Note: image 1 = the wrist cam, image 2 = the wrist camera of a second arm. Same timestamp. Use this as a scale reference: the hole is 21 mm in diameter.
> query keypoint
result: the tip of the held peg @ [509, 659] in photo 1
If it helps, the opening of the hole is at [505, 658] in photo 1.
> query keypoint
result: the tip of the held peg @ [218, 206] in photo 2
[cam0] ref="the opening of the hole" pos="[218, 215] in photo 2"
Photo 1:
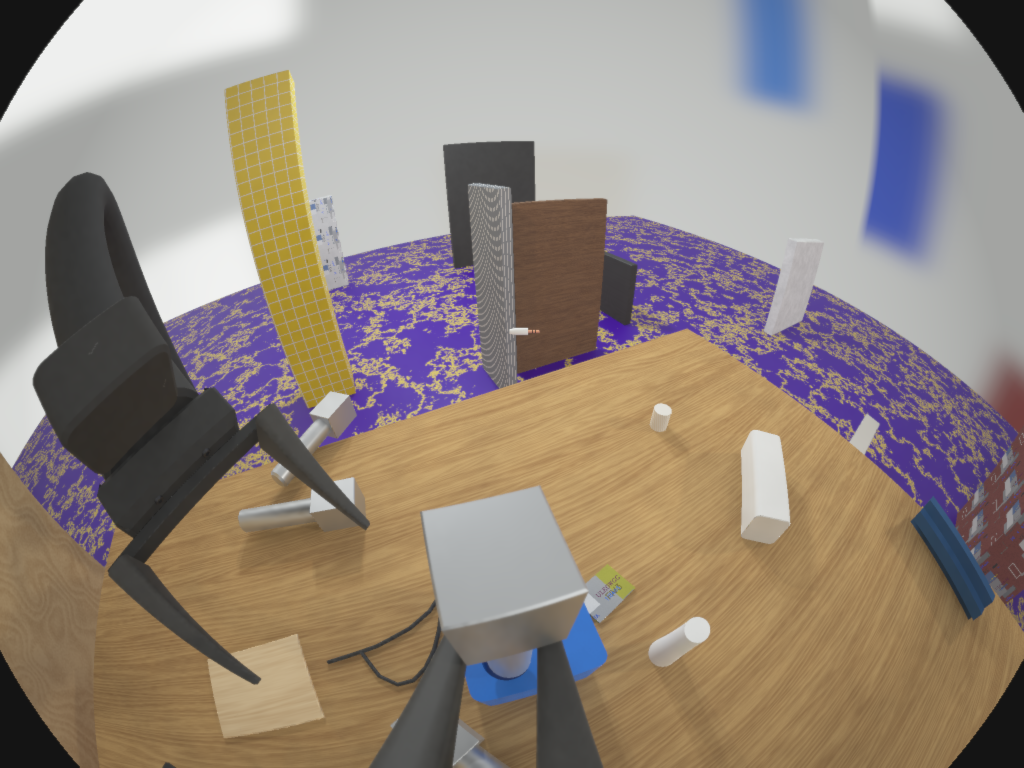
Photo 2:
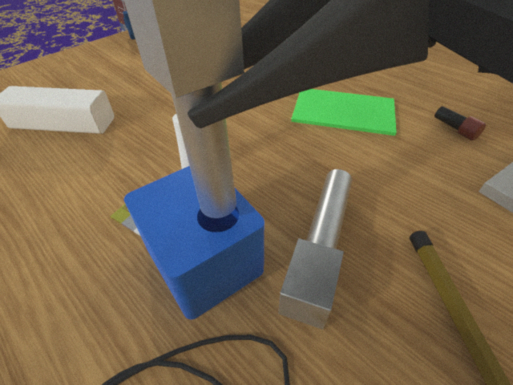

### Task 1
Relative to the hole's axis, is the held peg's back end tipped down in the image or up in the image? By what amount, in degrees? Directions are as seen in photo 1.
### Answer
Up, 1°

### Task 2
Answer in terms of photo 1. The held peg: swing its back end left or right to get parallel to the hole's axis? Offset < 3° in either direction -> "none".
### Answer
none

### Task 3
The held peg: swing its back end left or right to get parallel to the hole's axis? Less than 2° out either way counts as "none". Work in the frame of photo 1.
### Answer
none
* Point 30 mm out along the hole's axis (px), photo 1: [501, 644]
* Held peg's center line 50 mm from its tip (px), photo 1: [505, 629]
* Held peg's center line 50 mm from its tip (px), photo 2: [202, 119]
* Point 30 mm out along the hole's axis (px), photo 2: [211, 171]
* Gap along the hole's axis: 4.4 mm
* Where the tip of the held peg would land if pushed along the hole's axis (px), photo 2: [219, 212]
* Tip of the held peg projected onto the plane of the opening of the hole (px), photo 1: [509, 660]
